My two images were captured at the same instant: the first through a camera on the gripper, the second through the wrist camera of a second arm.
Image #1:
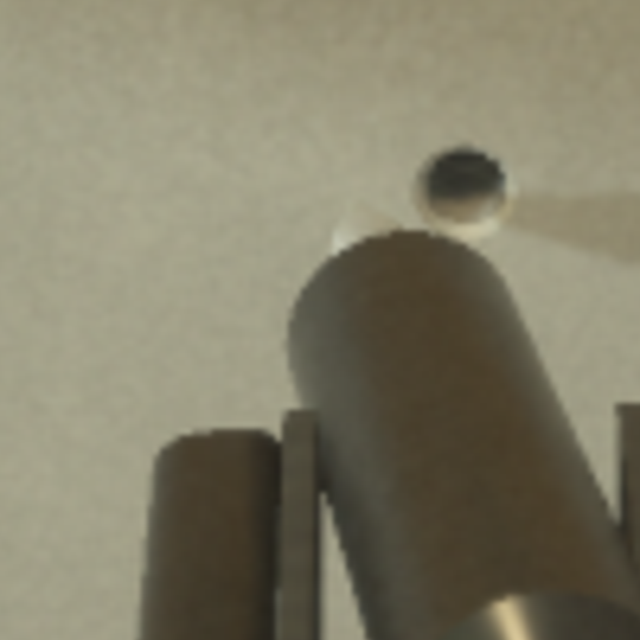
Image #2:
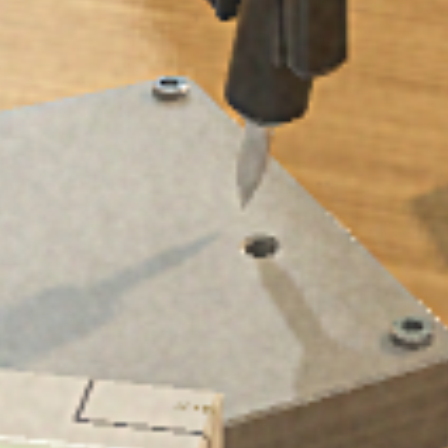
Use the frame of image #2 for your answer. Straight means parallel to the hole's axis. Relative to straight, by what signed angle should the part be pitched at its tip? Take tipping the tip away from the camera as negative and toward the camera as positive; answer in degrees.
+4°
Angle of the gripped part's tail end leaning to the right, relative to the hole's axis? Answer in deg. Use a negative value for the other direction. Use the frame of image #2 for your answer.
9
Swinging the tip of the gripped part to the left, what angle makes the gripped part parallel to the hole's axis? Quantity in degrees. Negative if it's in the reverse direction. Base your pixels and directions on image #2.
-9
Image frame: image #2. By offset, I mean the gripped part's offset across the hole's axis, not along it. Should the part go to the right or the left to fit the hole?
It should go to the right.
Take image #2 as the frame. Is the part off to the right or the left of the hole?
It's off to the left.
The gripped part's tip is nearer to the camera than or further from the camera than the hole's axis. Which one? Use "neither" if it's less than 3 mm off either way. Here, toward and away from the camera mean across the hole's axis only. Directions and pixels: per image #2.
Further
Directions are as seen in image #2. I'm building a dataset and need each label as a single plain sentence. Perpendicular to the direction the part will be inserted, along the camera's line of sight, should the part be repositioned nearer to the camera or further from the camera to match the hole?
It should be repositioned nearer to the camera.
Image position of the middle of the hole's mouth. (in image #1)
(465,192)
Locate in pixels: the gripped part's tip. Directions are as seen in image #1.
(353,206)
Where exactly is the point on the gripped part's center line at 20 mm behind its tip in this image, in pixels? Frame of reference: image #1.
(410,358)
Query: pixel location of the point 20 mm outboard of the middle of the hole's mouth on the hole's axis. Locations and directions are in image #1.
(476,380)
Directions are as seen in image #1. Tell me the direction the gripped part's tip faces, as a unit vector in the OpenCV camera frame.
[-0.09, -0.27, 0.96]
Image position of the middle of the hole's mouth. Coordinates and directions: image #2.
(260,245)
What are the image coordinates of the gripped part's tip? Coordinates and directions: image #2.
(242,208)
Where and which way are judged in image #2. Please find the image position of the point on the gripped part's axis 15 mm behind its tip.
(262,116)
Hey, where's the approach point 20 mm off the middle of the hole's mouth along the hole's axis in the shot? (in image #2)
(263,114)
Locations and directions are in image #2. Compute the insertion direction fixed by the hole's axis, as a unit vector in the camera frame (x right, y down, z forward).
[-0.06, 0.88, 0.48]
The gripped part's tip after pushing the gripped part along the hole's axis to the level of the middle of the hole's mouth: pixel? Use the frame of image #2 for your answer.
(242,224)
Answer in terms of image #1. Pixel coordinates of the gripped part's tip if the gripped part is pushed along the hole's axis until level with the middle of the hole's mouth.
(353,184)
